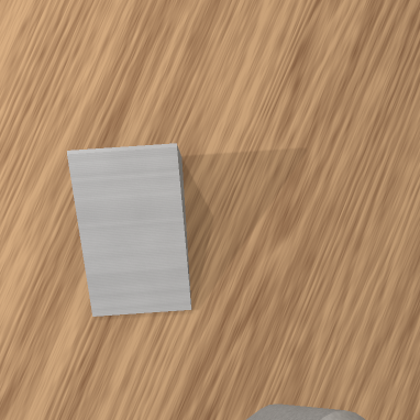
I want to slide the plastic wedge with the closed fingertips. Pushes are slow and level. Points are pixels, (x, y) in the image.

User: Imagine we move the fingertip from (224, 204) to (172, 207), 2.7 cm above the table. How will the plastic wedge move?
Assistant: It slides along with almost no turn.
